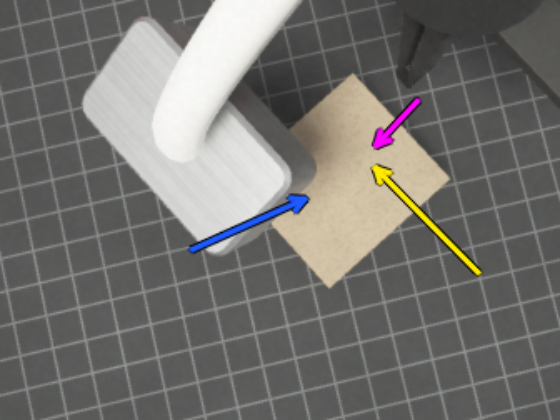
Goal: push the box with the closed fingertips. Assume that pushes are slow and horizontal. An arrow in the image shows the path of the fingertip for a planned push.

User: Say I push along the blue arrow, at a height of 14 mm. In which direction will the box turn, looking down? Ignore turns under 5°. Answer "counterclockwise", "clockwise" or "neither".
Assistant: neither
